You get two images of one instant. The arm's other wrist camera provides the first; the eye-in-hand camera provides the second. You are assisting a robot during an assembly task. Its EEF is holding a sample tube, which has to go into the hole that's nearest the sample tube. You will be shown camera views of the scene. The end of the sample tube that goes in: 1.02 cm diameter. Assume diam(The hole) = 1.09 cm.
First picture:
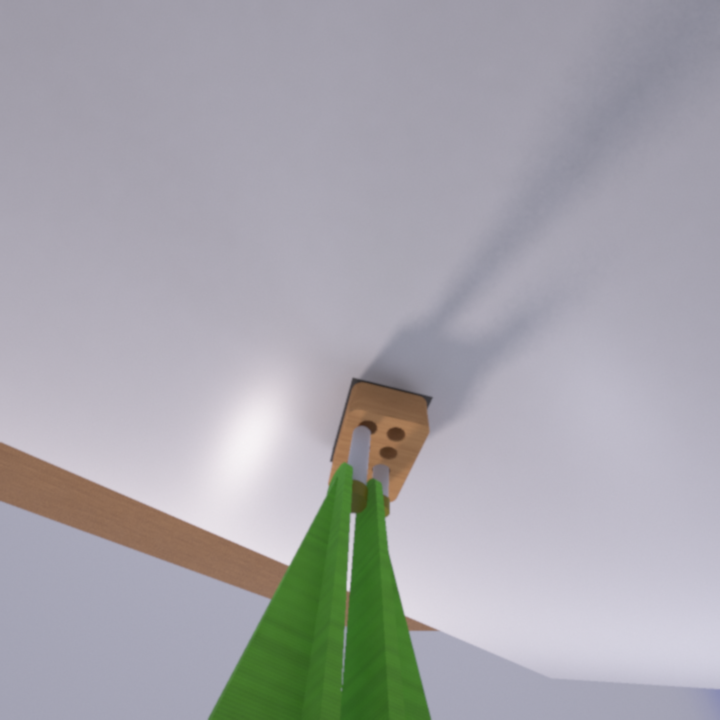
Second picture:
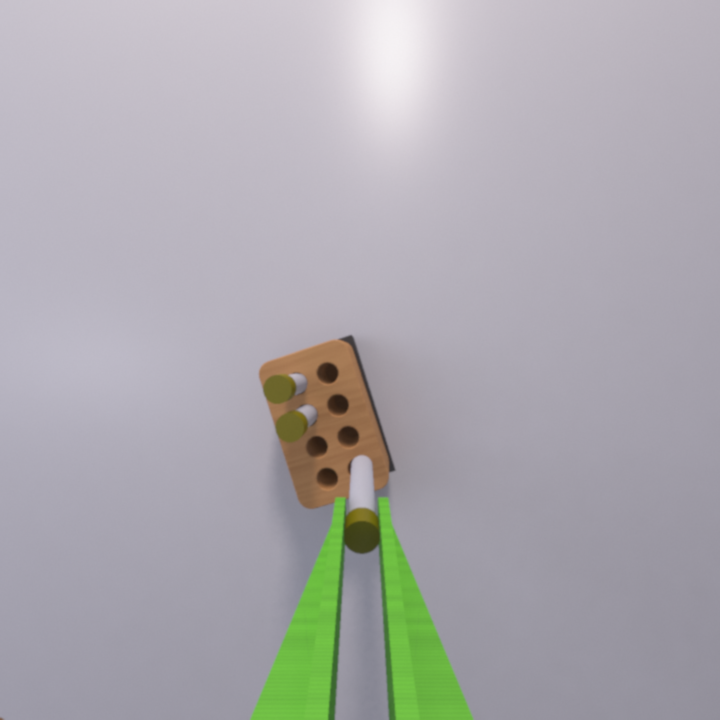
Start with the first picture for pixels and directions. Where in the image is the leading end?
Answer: (362, 432)
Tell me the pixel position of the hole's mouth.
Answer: (367, 427)
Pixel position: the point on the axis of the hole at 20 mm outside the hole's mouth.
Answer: (365, 455)
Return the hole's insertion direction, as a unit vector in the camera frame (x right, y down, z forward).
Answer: [0.09, -0.53, 0.84]
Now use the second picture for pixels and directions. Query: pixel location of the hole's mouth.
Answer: (358, 469)
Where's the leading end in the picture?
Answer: (361, 464)
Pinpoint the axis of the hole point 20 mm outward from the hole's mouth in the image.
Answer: (354, 486)
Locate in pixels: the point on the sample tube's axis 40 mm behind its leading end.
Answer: (361, 518)
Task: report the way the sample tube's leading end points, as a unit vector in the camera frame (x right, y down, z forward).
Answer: [0.00, -0.15, 0.99]
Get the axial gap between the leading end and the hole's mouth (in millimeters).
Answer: 2.2 mm
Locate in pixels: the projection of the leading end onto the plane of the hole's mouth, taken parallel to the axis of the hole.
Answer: (362, 462)
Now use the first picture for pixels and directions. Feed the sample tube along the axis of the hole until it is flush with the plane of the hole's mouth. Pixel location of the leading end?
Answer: (362, 430)
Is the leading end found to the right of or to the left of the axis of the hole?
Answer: left
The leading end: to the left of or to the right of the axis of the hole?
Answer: left
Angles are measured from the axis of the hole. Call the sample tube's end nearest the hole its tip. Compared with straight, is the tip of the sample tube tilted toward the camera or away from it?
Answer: The tip is tilted 9.8° away from the camera.
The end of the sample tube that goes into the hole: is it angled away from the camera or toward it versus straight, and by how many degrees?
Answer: Away from the camera, 9.8°
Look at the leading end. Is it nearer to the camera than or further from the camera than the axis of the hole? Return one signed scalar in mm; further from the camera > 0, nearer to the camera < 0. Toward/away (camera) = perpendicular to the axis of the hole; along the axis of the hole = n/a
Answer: 2.2
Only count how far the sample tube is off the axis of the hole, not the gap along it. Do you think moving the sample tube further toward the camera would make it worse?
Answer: No
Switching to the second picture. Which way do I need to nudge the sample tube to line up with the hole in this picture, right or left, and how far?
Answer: Left, 0.9 mm
